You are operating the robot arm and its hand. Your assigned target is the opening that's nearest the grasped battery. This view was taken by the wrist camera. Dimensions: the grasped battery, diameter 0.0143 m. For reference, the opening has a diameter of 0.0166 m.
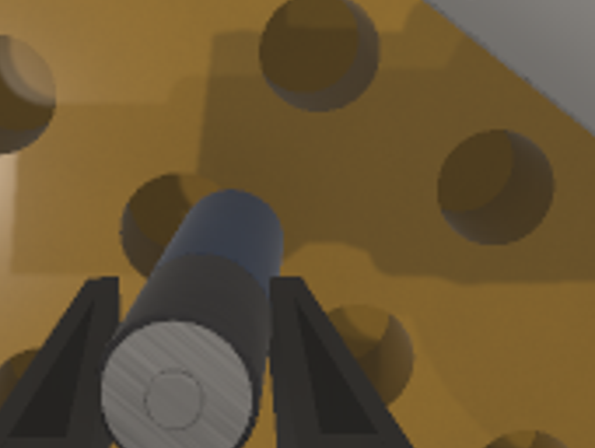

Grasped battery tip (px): [232, 240]
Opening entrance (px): [179, 231]
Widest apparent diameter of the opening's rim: 120 px
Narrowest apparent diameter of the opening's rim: 115 px
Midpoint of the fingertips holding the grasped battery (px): [194, 312]
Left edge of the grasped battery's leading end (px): [181, 240]
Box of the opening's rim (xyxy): [119, 172, 239, 288]
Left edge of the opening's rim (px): [119, 233]
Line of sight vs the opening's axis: 17 degrees
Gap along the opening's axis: 1.1 mm
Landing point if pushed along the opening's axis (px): [231, 237]
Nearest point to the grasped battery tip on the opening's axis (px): [179, 233]

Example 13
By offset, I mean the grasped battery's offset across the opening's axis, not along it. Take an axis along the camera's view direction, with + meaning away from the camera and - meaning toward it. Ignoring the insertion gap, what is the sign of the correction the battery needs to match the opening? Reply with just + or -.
-

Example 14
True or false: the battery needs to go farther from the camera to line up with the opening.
False

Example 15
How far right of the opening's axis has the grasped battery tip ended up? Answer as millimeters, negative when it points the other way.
7.2

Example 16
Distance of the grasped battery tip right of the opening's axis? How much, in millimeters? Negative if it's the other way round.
7.2

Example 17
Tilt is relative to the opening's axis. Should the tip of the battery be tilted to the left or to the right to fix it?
The tip should be tilted to the left.

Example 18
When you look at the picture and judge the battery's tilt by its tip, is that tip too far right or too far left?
The tip is too far right.

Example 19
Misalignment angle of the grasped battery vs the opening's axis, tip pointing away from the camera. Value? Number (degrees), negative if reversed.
3

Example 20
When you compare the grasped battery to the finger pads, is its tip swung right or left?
Right
